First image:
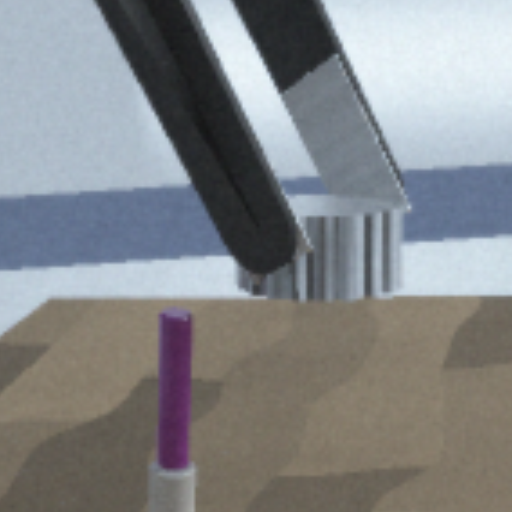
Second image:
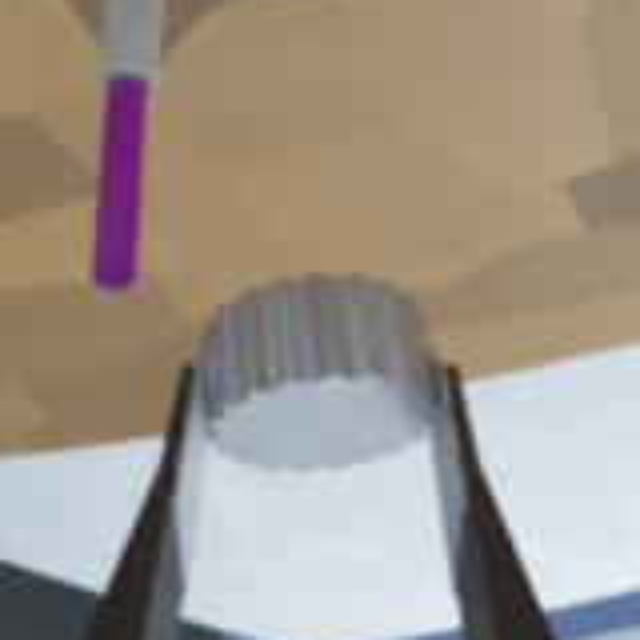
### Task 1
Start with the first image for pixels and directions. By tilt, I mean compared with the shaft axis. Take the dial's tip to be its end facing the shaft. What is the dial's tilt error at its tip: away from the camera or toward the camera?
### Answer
The tip is off by 8° toward the camera.
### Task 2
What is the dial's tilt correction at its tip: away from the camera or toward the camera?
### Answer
The tip needs 8° away from the camera.
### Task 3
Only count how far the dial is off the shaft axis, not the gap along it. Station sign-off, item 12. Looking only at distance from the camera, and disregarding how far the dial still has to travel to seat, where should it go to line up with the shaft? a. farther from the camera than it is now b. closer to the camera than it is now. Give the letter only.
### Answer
b
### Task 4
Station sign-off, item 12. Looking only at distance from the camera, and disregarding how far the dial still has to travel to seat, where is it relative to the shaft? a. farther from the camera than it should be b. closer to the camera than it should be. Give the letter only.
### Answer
a
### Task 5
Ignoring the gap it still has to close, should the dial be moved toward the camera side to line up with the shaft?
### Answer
Yes
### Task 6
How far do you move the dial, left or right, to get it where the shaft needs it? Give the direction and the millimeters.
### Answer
29.7 mm left
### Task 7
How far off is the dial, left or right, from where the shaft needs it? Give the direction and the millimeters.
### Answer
29.7 mm right
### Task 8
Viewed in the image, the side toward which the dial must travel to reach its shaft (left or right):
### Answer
Left
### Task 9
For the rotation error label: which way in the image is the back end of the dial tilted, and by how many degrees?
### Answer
Left, 4°
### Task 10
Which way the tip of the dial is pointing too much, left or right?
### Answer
It points too much to the right.
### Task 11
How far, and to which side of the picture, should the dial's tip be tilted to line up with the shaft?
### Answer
4° to the left
